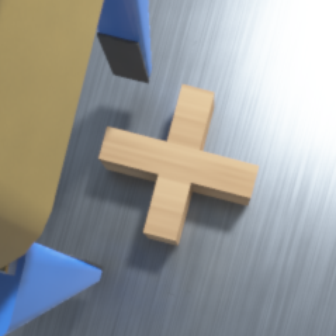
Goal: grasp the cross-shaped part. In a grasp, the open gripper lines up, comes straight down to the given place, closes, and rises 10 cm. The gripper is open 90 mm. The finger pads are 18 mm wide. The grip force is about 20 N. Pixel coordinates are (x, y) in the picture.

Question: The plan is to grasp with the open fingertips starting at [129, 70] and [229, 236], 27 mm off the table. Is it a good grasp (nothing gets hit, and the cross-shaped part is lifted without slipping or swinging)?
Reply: No
